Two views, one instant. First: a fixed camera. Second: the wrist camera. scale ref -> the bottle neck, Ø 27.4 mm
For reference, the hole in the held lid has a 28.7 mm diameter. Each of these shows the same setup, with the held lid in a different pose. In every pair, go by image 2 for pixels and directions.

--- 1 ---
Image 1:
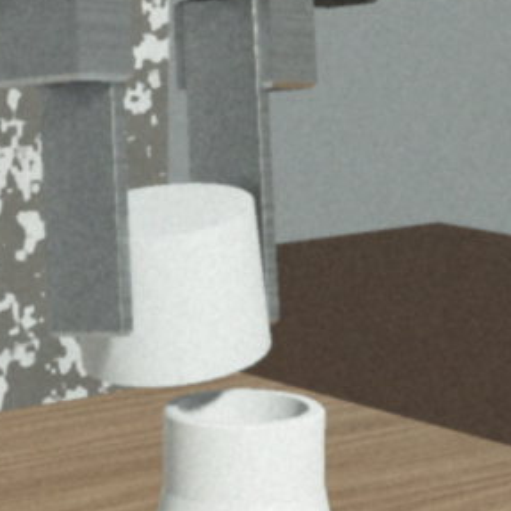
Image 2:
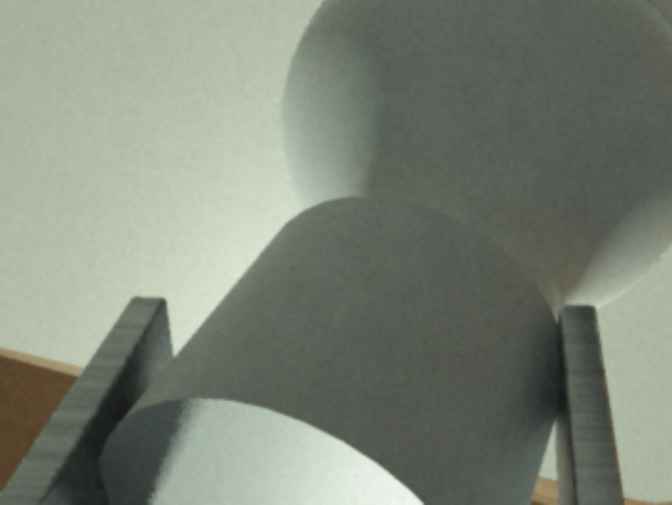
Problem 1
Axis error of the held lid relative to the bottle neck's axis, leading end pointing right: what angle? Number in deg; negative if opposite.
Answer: 9.7
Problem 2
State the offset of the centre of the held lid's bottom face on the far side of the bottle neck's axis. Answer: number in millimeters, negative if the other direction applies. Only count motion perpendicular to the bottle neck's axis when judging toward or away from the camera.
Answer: -13.4
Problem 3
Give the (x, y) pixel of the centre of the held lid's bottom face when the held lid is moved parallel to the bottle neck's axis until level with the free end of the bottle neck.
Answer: (420,283)
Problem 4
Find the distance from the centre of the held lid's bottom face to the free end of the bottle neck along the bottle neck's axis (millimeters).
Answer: 7.3

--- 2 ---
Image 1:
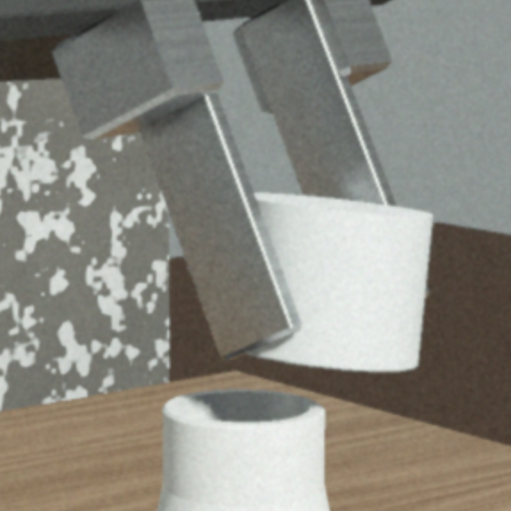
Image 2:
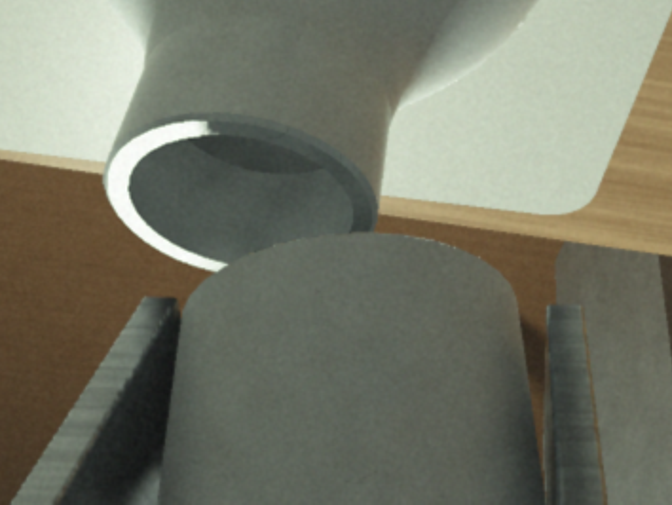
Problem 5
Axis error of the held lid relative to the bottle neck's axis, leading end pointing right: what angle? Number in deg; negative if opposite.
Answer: -7.6
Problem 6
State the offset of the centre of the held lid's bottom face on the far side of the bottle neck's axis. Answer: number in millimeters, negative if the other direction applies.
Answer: 4.6
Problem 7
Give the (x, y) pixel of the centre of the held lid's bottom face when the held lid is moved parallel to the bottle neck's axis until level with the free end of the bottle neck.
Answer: (362,252)
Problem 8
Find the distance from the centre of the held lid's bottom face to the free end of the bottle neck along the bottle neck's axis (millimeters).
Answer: 8.1

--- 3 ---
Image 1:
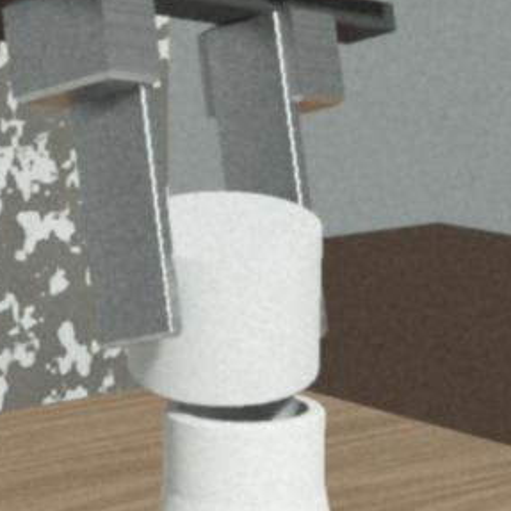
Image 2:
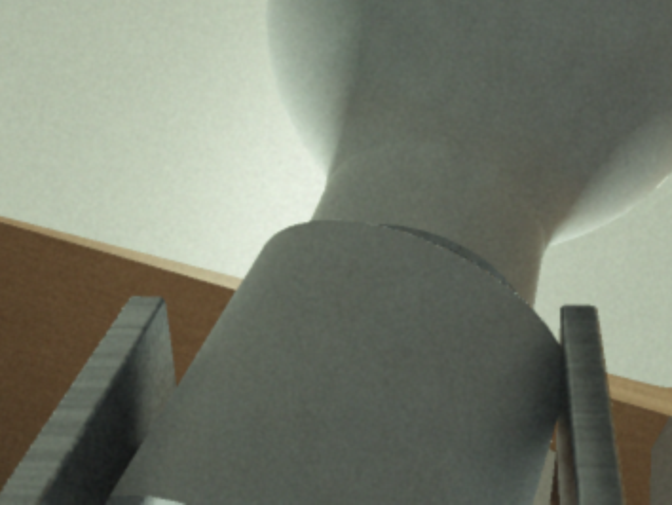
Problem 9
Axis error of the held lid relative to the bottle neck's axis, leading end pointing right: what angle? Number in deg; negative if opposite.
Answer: 6.7
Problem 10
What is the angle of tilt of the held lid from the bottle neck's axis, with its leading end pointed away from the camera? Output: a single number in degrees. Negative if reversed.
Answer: -9.9
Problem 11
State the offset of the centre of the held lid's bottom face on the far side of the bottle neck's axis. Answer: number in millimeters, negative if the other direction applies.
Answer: -6.8
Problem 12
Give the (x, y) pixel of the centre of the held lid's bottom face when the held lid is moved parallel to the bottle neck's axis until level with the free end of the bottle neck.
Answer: (422,281)
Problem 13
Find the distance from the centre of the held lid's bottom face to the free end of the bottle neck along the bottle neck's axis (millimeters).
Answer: 5.8

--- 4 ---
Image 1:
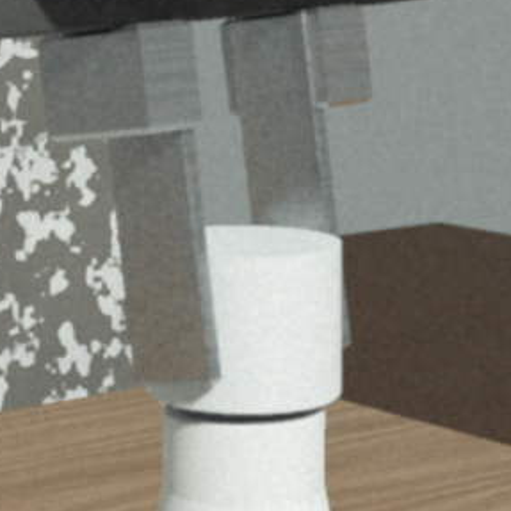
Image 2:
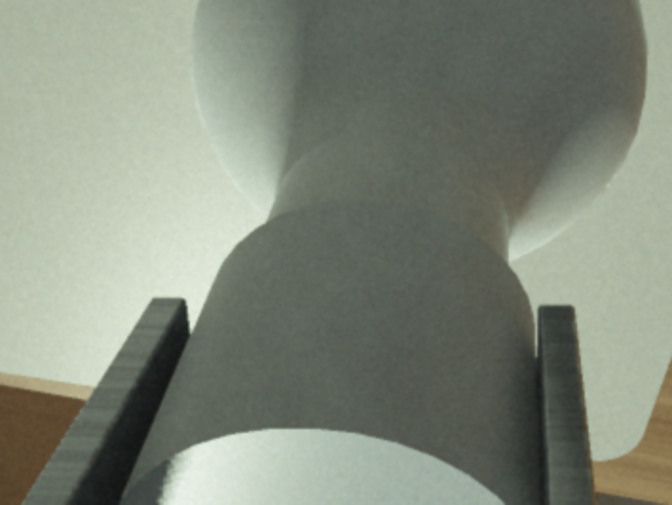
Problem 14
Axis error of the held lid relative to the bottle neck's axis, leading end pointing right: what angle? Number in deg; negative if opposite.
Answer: 0.0
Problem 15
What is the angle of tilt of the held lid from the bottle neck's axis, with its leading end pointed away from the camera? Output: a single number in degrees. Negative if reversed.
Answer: 0.0
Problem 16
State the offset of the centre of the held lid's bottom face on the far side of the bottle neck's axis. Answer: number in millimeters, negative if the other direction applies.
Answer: 0.0
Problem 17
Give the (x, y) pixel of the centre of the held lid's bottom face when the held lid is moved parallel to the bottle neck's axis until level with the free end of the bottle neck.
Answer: (375,312)
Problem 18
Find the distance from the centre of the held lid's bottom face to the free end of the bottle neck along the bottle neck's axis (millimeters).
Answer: 2.6

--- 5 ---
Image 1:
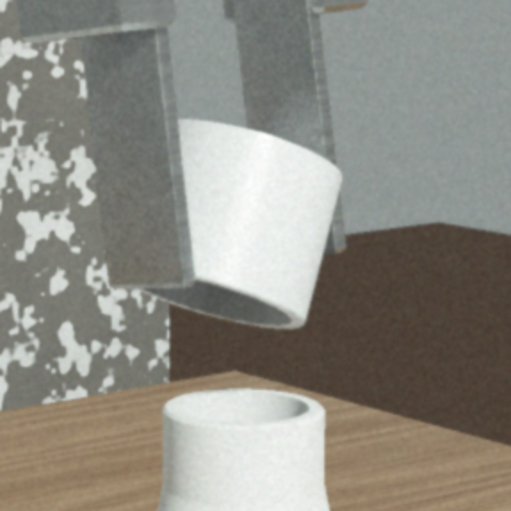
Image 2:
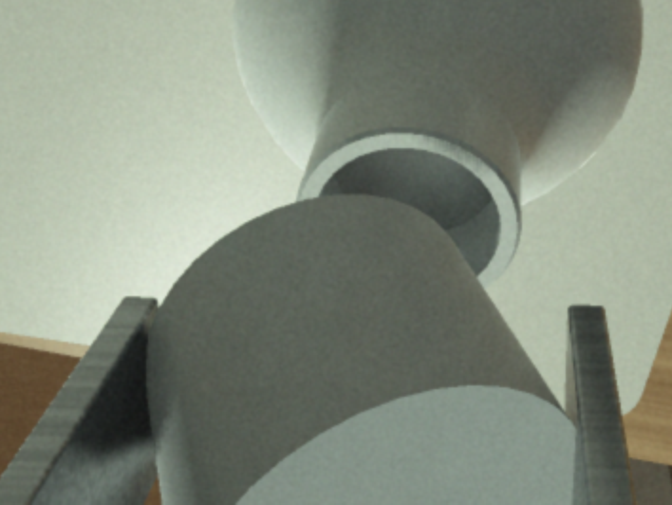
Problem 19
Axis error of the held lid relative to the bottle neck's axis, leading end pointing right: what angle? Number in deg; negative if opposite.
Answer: -24.9
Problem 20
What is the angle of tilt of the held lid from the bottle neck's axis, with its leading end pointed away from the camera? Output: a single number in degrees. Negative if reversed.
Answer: 6.7
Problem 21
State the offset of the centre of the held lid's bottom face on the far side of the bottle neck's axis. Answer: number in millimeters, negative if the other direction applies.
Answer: -0.2
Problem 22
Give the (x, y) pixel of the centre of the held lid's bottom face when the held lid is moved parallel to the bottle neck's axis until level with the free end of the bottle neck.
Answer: (346,213)
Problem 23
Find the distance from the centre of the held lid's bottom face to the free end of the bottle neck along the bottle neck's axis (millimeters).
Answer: 19.4

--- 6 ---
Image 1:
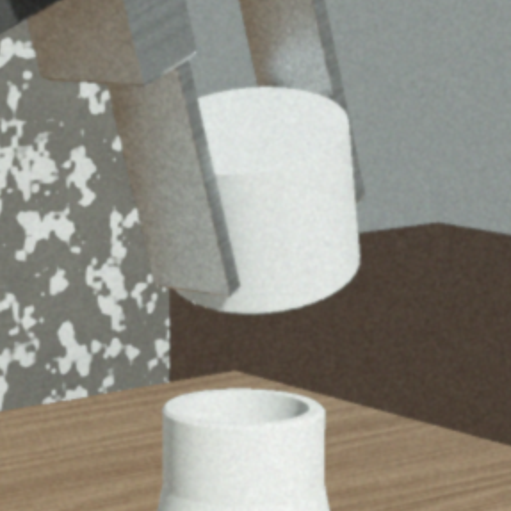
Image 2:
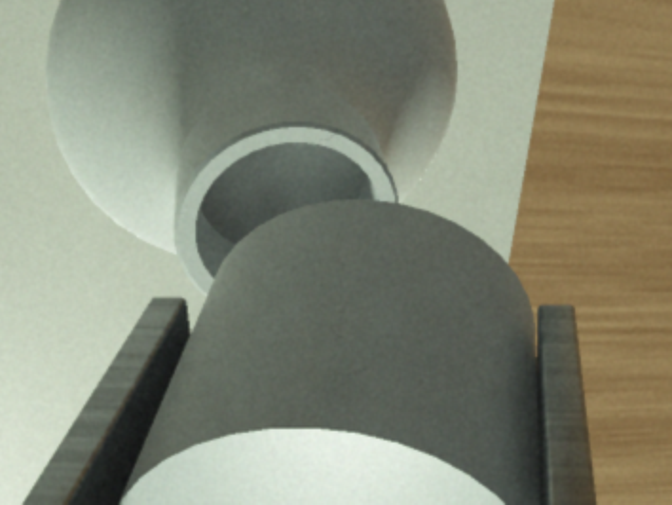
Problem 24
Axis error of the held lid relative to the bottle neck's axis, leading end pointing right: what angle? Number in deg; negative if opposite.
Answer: 19.0
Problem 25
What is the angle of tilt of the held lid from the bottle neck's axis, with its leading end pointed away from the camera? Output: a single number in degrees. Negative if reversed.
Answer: -5.3
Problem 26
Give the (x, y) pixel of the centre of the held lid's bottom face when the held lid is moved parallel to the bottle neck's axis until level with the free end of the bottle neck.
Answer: (338,216)
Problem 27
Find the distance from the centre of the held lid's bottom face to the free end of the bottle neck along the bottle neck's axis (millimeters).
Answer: 23.4
